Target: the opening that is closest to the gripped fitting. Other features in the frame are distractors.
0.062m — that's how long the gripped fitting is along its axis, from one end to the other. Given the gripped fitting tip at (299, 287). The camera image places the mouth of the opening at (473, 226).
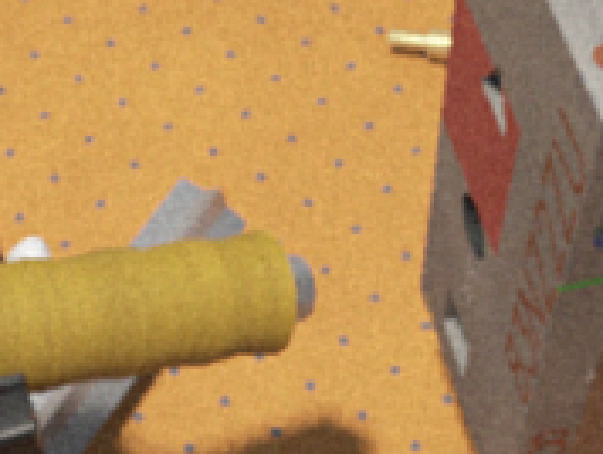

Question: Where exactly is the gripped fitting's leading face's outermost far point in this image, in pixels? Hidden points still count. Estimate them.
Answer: (284, 289)
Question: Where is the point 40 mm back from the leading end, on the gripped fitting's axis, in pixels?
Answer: (50, 323)
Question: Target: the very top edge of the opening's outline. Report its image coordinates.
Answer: (465, 192)
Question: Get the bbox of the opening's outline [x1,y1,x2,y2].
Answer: [462, 192, 484, 260]
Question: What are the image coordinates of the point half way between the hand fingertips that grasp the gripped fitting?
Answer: (18, 337)
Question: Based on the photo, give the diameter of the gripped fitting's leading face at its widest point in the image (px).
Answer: 65 px
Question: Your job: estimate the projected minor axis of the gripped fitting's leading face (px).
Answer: 31 px
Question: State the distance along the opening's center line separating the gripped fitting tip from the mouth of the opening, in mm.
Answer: 29 mm
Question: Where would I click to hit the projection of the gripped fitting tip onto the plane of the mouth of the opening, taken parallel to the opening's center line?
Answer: (480, 246)
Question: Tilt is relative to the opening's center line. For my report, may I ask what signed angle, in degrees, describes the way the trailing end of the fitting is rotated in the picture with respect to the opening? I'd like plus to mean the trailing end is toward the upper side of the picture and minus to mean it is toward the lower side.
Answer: +4°
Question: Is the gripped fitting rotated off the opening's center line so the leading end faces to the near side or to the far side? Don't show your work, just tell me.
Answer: Far side
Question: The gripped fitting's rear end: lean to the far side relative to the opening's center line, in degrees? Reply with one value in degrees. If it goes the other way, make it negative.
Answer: -21
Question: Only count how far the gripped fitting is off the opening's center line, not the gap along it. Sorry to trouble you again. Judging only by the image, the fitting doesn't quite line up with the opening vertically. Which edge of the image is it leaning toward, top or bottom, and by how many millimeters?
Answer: Bottom, 3 mm
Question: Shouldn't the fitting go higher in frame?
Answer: Yes
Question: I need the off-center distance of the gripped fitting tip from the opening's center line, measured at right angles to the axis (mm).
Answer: 4 mm
